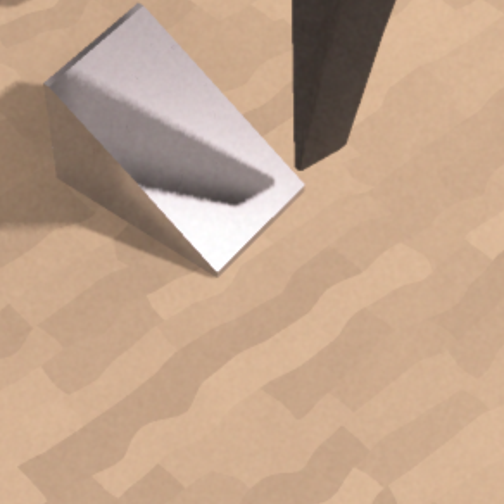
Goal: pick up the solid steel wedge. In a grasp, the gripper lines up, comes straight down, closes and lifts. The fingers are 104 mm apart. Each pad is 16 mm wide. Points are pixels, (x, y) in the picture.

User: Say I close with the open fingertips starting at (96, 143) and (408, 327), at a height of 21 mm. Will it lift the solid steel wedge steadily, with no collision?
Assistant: No
